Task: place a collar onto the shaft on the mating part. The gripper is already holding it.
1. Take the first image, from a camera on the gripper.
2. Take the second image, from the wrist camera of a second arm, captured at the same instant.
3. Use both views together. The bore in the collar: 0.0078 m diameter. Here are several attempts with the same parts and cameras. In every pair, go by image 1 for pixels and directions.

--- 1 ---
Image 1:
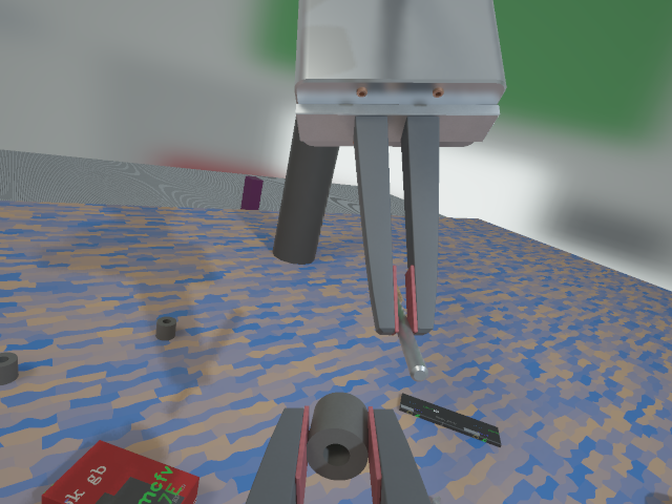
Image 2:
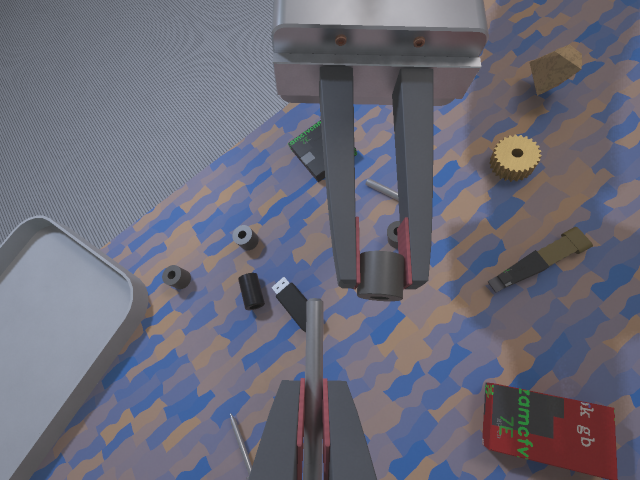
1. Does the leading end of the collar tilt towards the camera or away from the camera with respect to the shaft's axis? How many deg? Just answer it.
1° away
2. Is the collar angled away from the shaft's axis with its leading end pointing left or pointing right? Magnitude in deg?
5° right
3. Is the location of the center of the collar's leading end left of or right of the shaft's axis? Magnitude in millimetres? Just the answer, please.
28 mm left
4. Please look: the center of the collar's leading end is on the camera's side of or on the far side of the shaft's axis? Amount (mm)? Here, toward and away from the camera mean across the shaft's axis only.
9 mm to the far side
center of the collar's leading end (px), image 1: (341, 415)
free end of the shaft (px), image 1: (419, 375)
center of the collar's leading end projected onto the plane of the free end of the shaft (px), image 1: (341, 410)

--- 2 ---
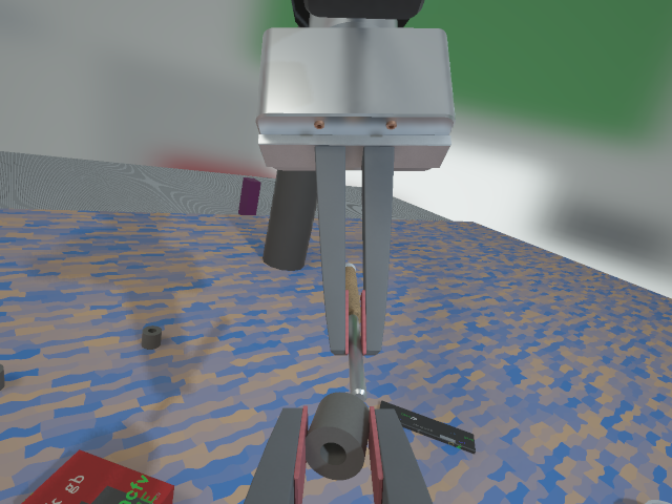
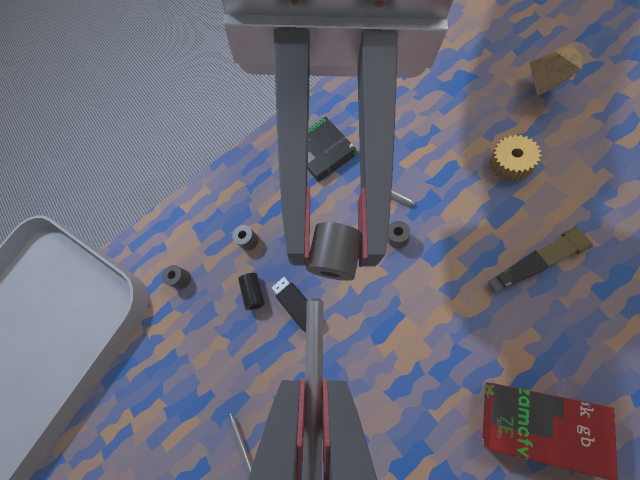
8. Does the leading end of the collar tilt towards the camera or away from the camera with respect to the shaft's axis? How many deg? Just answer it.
1° away
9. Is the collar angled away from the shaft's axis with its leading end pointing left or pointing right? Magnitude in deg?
11° right
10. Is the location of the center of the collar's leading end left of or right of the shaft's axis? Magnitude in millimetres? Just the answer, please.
5 mm left
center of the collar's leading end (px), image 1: (344, 415)
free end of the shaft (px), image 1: (358, 398)
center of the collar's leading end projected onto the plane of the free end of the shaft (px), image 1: (343, 398)

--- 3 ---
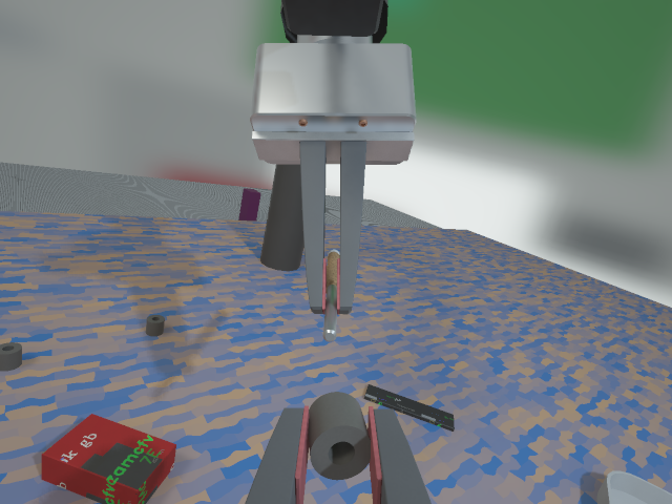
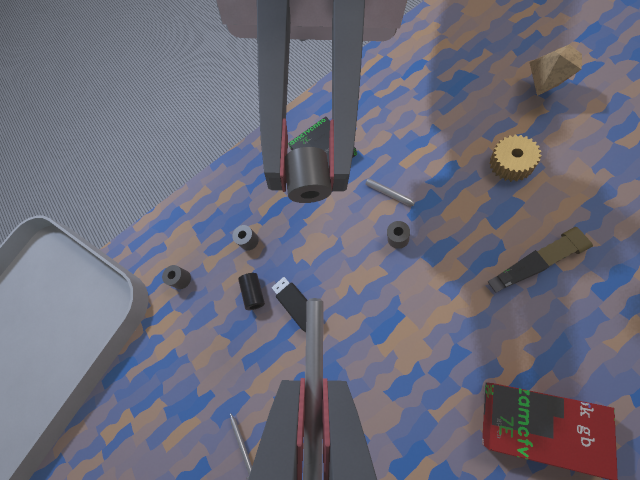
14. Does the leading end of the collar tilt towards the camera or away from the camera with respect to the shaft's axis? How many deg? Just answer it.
1° away
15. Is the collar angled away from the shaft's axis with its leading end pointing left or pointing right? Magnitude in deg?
7° left
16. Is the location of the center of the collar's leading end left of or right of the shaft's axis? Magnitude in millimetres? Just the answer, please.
3 mm right
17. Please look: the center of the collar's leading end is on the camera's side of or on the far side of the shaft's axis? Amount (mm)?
7 mm to the far side
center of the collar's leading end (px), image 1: (334, 415)
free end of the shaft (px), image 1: (329, 336)
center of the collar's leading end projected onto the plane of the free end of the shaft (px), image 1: (335, 351)

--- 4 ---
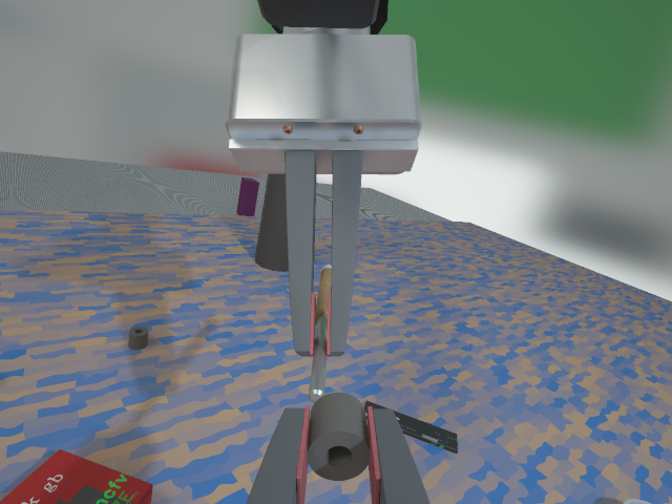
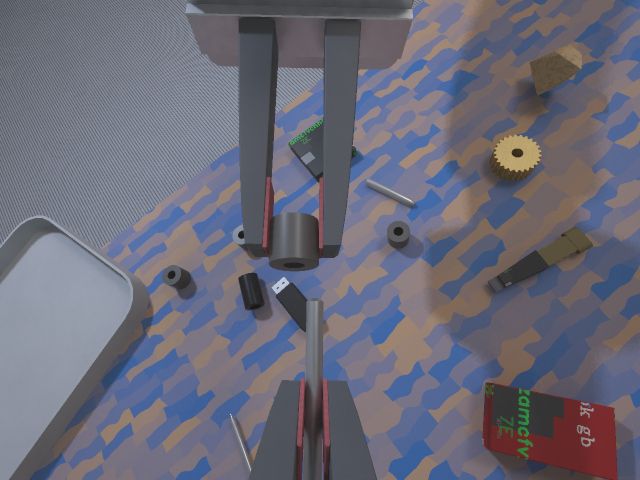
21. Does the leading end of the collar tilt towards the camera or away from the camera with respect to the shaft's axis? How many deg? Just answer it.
2° towards
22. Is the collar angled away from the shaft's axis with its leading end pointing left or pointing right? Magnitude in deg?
1° left
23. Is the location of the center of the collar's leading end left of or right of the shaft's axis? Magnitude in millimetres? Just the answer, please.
8 mm right
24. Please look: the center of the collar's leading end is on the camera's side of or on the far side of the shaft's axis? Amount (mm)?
3 mm to the camera's side
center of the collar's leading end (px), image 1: (337, 414)
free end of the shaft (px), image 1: (316, 398)
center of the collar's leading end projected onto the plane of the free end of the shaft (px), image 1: (337, 393)

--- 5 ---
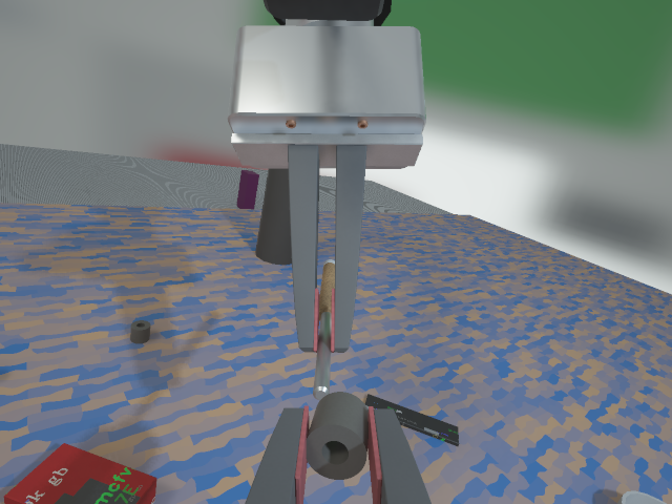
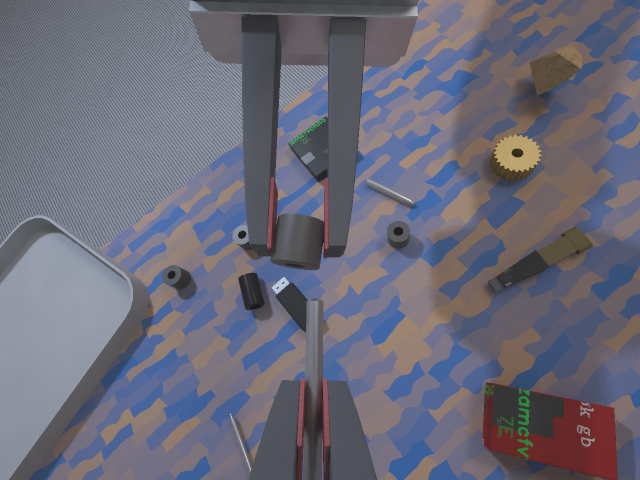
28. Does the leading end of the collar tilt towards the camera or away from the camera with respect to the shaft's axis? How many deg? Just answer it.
4° away
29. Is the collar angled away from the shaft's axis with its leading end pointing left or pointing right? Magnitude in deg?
8° right
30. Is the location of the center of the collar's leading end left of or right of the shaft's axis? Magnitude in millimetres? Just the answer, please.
8 mm right
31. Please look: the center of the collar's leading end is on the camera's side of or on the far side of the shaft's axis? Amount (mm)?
1 mm to the camera's side
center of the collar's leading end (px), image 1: (342, 416)
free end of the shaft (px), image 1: (321, 395)
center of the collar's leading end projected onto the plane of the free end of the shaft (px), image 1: (342, 393)

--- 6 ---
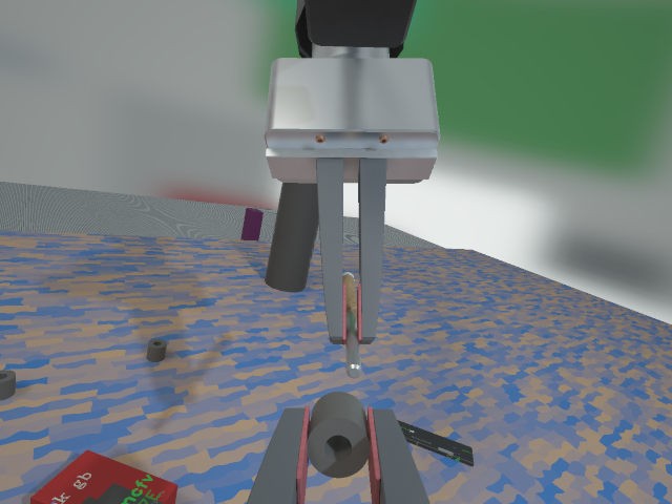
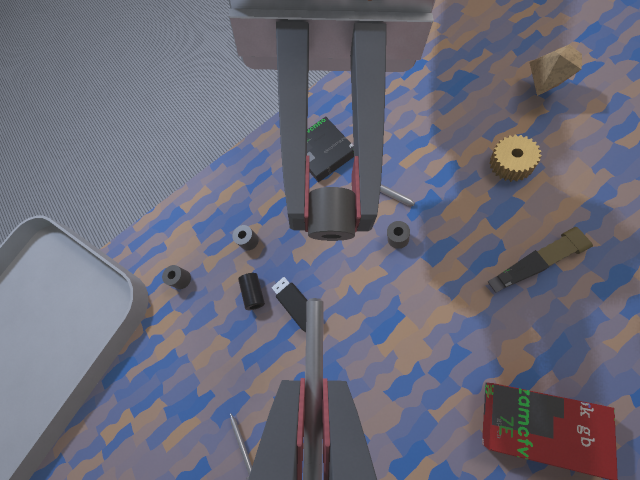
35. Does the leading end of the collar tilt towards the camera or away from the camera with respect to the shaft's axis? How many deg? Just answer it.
6° away
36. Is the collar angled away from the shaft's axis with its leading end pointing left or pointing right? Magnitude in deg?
0°
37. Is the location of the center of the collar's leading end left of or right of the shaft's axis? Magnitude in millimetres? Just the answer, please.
6 mm left
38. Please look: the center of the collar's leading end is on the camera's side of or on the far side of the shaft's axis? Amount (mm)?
3 mm to the far side
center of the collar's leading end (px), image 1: (338, 417)
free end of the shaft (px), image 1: (354, 372)
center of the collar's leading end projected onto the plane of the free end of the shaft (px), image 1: (338, 379)
